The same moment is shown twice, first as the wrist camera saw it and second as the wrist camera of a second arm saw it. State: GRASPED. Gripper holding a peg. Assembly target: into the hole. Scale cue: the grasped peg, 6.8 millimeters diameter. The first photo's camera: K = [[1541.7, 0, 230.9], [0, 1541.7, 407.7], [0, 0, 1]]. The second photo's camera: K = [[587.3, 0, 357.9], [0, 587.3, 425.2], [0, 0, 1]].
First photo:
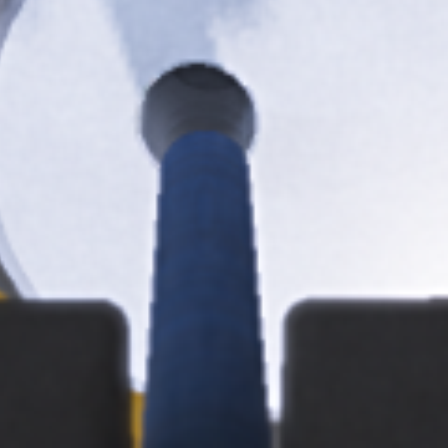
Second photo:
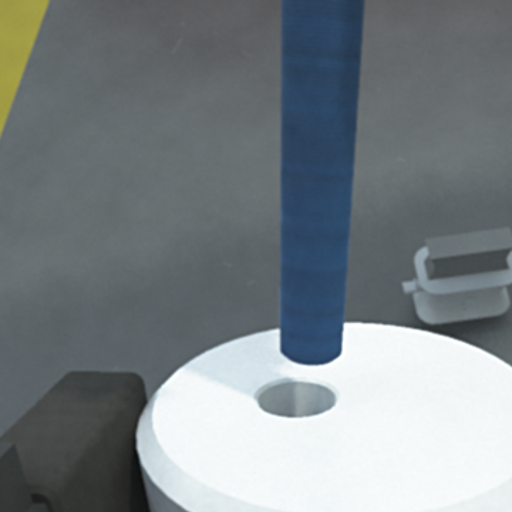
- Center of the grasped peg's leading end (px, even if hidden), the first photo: (204, 171)
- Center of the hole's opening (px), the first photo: (197, 123)
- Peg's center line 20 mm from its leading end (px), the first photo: (205, 279)
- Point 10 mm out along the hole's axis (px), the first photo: (190, 163)
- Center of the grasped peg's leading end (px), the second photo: (310, 355)
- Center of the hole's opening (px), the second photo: (297, 396)
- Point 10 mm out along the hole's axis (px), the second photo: (294, 313)
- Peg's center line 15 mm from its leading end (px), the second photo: (315, 210)
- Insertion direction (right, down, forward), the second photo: [-0.02, 0.85, 0.52]
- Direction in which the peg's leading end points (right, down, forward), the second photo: [-0.07, 0.85, 0.52]
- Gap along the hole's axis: 5.7 mm
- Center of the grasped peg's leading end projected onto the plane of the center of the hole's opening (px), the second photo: (312, 401)
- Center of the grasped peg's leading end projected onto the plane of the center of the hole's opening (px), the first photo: (207, 148)
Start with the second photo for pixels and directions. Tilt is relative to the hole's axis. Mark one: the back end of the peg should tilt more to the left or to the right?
left
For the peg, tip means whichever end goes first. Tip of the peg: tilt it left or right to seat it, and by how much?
Right by 3.0°
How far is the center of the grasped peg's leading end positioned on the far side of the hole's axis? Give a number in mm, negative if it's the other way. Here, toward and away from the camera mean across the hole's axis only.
-1.3
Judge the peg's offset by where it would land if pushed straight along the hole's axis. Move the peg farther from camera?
Yes
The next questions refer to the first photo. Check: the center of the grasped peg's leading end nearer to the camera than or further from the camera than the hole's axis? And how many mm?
1.8 mm further
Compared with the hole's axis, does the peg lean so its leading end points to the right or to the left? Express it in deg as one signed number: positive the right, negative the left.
-2.8
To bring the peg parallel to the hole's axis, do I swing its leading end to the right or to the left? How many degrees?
2.8 degrees right
